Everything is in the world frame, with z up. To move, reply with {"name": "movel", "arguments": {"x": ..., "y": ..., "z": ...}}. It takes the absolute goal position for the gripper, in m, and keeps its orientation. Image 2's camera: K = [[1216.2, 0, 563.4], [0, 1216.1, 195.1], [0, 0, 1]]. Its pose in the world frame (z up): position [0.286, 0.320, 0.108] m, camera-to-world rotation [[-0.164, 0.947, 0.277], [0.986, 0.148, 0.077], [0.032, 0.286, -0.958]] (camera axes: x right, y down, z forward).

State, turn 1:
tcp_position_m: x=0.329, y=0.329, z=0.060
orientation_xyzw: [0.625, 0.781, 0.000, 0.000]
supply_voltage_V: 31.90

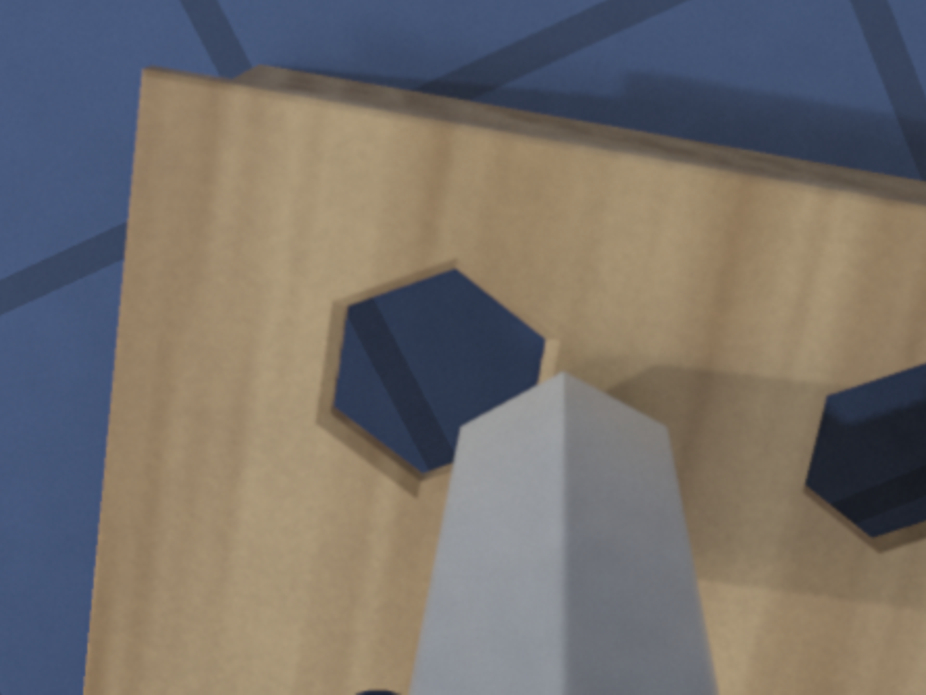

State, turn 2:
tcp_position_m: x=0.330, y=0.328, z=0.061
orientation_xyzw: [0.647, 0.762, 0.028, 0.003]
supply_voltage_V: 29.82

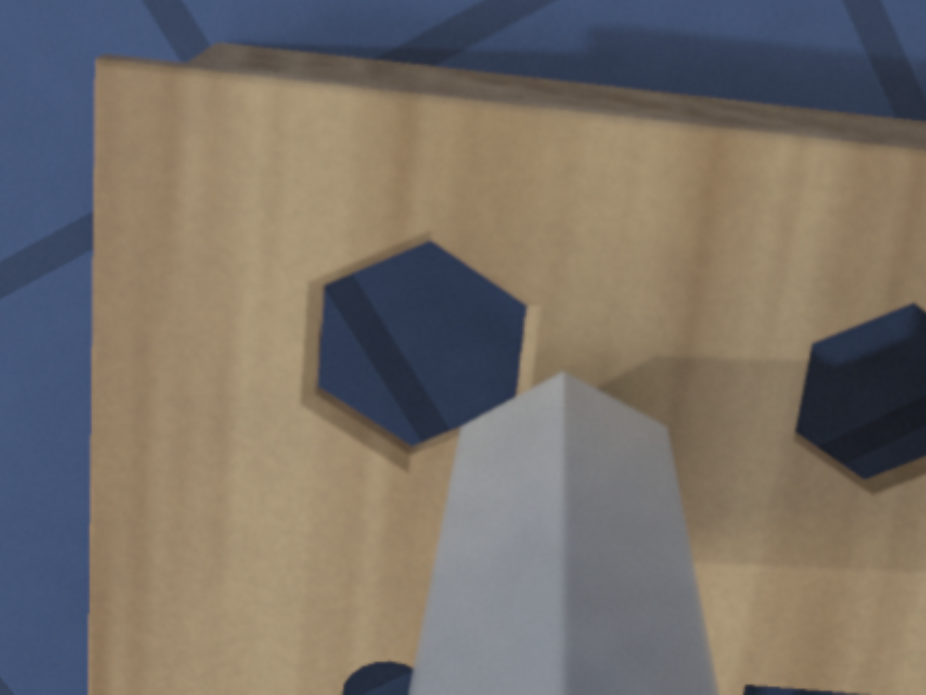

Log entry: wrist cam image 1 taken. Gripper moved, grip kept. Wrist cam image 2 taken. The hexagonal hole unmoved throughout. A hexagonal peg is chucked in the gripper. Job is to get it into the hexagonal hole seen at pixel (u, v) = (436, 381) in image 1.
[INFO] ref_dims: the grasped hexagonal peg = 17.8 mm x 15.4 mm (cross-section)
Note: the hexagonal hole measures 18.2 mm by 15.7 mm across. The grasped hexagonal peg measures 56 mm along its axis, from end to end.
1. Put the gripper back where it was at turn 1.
{"name": "movel", "arguments": {"x": 0.329, "y": 0.329, "z": 0.060}}
